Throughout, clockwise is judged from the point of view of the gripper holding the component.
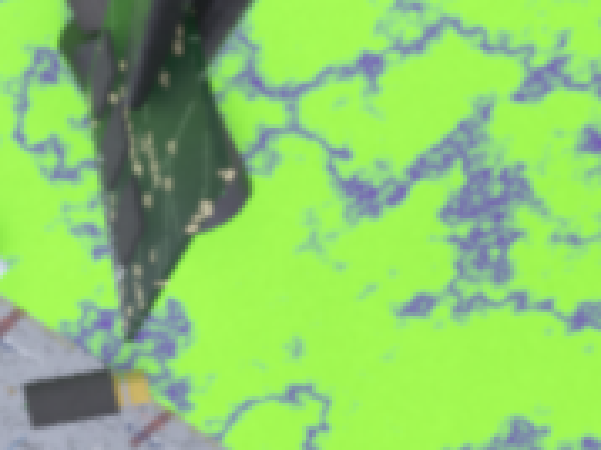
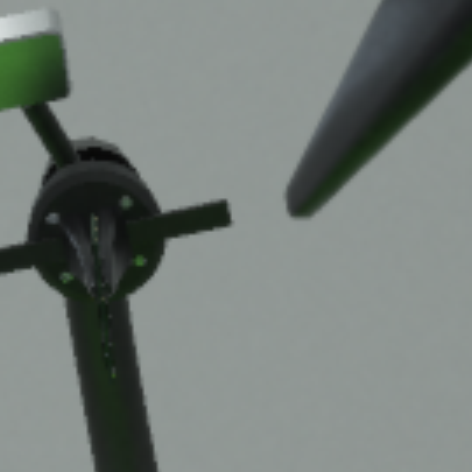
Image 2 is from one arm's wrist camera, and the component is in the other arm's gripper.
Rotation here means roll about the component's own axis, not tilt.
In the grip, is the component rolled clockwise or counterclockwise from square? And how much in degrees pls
Counterclockwise, 6°

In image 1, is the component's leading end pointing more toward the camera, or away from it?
Away
